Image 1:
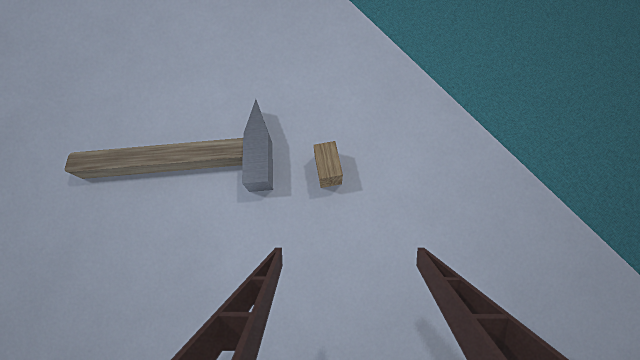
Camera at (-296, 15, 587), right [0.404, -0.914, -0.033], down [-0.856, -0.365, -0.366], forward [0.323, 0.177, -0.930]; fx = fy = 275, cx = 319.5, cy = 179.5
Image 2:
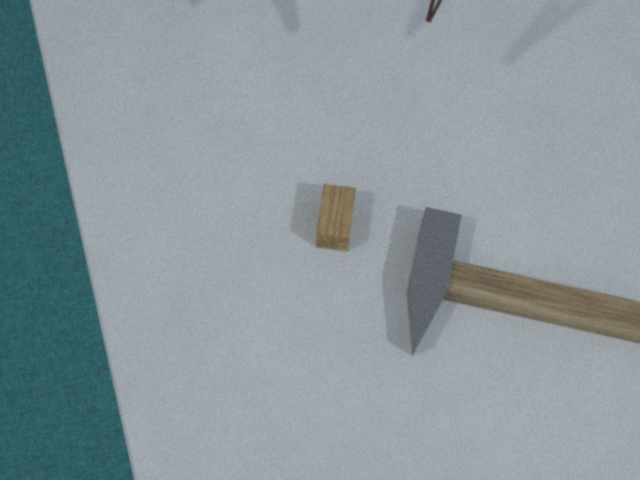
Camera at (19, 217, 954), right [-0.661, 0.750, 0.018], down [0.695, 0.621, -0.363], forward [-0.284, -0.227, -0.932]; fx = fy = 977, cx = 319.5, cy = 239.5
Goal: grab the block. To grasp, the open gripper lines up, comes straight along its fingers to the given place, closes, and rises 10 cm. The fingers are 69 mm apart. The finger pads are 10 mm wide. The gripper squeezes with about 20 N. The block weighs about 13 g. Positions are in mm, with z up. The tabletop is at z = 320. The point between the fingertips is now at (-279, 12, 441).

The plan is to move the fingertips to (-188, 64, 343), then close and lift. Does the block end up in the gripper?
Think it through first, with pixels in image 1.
Open fingertips: (291, 158) and (361, 157)
Their height above the table: 23 mm
Way in: clear.
The fingers overlap it by 7 mm from their tips.
Width at the pads: 24 mm
Once gripped, the pads press on it about 10° from head-on.
Weight: about 13 g
Center of mass: (327, 164)
The pads can hold that.
Answer: Yes

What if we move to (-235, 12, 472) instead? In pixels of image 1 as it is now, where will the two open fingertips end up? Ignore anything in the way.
(314, 160) and (464, 158)

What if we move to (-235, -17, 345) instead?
(351, 234) and (431, 234)

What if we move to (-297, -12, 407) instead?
(312, 307) and (430, 308)

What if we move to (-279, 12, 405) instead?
(291, 262) and (400, 262)
